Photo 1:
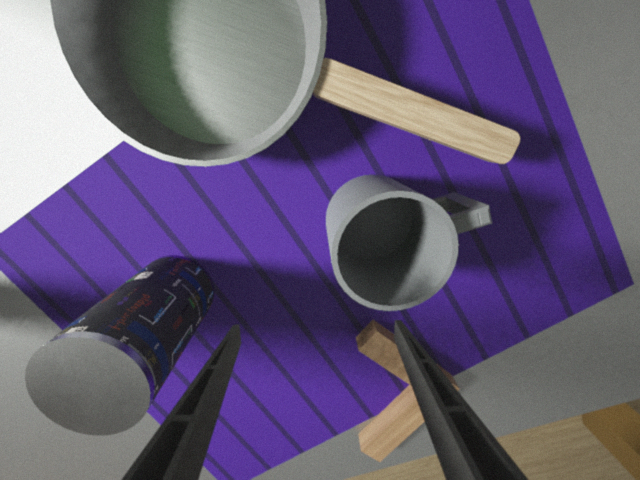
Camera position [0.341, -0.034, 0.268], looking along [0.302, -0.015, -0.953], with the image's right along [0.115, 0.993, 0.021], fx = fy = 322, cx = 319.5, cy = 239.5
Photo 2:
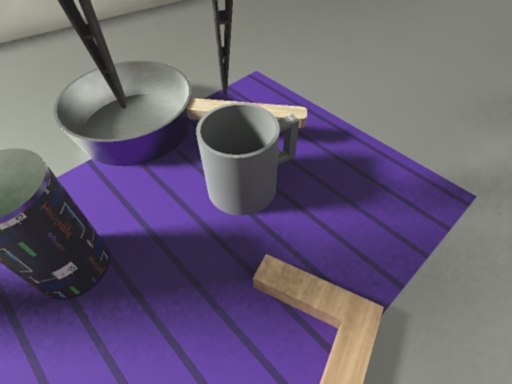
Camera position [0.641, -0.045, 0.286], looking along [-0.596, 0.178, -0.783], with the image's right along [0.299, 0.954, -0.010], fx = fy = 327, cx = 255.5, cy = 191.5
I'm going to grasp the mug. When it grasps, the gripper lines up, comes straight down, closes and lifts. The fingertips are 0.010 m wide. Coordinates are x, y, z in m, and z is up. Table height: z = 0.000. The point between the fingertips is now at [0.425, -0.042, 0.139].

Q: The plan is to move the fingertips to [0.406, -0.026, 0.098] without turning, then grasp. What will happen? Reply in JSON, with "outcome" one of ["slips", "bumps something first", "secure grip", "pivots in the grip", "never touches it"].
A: {"outcome": "never touches it"}

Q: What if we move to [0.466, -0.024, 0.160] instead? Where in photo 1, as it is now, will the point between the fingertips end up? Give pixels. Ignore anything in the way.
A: [370, 433]

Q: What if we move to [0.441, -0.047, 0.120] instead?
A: [311, 337]
